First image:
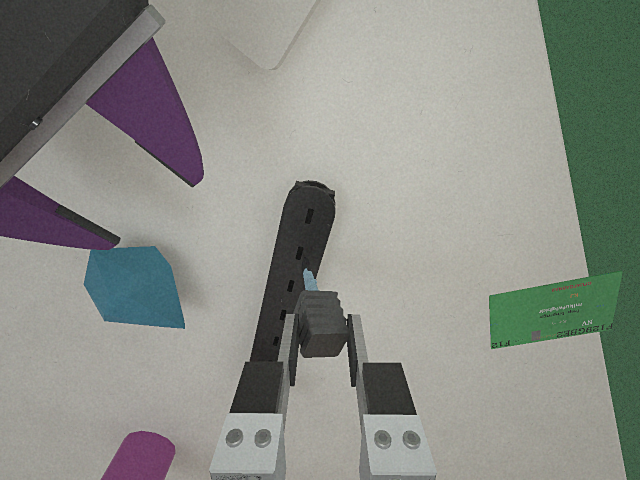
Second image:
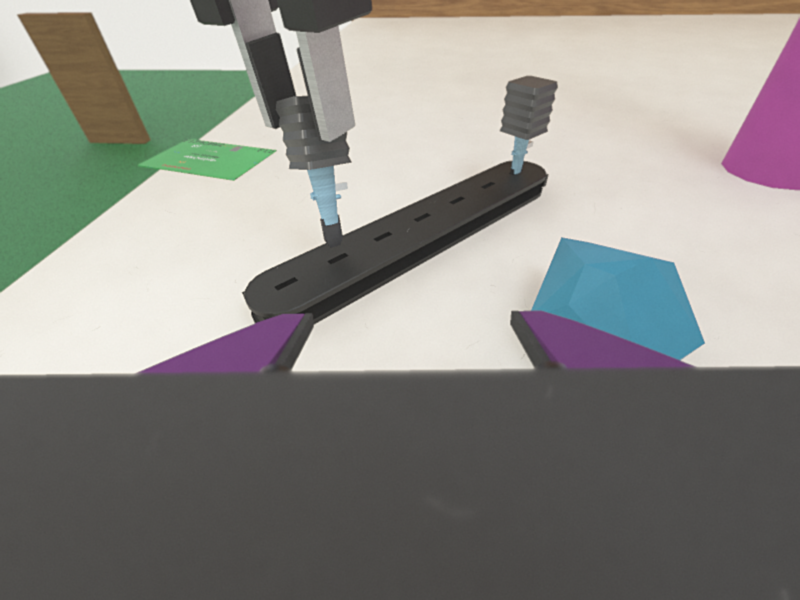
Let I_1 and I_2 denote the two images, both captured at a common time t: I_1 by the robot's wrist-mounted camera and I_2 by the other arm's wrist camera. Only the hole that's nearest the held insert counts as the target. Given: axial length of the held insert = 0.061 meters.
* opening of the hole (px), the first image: (299, 253)
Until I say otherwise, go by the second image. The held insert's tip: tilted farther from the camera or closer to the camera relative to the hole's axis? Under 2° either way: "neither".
closer
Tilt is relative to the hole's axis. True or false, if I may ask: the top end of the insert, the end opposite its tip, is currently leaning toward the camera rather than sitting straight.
False
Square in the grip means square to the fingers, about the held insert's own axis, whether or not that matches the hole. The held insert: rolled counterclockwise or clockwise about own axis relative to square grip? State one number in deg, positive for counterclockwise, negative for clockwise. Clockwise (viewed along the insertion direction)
-17
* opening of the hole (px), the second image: (338, 258)
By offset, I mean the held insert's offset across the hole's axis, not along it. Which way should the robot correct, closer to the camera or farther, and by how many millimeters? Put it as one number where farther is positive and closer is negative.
-3.9 mm
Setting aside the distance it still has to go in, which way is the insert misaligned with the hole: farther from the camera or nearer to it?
Farther
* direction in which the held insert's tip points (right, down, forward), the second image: [0.10, 0.90, 0.41]
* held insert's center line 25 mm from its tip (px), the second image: (324, 190)
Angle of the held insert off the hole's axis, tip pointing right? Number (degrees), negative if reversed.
+1
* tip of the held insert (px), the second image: (335, 246)
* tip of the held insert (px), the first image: (303, 260)
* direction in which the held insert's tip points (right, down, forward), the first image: [-0.21, -0.62, 0.75]
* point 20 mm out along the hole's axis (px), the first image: (296, 270)
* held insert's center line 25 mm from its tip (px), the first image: (311, 290)
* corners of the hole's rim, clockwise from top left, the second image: (326, 261), (344, 252), (349, 255), (330, 264)
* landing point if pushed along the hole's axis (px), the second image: (336, 253)
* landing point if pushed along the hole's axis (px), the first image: (304, 256)
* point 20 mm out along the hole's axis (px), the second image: (331, 220)
